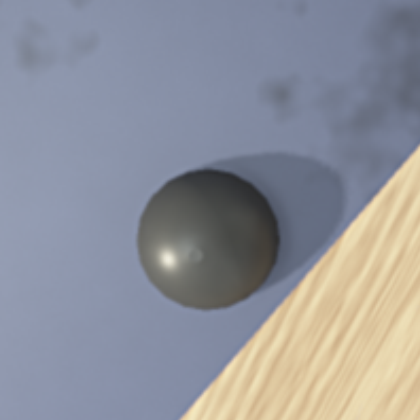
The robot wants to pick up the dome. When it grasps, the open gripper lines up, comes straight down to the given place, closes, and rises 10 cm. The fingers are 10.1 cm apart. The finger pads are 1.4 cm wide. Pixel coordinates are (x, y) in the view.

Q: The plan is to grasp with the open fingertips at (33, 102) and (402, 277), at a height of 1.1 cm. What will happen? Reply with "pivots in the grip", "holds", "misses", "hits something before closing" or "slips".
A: slips
